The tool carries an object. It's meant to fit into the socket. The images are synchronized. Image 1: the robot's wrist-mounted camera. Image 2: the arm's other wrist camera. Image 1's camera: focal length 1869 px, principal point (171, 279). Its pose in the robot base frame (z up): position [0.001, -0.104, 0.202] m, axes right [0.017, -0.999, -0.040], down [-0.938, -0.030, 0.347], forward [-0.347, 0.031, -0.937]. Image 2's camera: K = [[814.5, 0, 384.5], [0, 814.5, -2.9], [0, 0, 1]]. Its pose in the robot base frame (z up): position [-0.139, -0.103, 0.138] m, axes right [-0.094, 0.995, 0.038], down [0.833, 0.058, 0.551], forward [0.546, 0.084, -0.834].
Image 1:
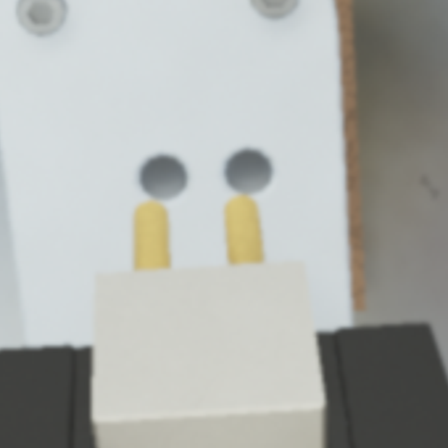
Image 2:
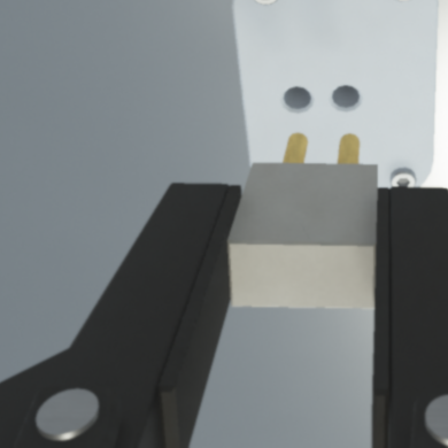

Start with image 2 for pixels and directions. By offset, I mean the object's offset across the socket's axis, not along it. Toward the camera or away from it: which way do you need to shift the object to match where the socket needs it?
Toward
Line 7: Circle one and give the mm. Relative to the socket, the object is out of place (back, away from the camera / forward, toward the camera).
Back, away from the camera, 0.7 mm
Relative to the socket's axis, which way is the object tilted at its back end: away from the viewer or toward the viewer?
toward
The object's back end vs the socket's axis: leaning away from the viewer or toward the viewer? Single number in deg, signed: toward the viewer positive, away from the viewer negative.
11
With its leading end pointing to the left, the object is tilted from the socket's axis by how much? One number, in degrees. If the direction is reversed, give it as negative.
-3
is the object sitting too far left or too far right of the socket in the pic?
too far right
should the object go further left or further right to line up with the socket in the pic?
further left
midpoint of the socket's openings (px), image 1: (205, 177)
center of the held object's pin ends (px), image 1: (196, 212)
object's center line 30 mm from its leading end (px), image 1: (209, 433)
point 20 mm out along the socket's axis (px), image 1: (202, 265)
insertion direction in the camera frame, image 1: [0.03, -0.42, 0.91]
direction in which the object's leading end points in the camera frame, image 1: [-0.02, -0.58, 0.81]
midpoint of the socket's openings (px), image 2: (321, 98)
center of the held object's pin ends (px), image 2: (323, 142)
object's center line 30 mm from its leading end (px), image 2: (304, 261)
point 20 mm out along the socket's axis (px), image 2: (317, 181)
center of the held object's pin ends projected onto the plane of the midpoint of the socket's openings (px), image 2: (325, 102)
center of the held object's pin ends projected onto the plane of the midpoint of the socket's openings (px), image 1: (198, 170)
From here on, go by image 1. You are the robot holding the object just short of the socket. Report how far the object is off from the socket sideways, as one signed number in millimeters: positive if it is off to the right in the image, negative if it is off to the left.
-0.7 mm
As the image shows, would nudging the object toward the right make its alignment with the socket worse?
No
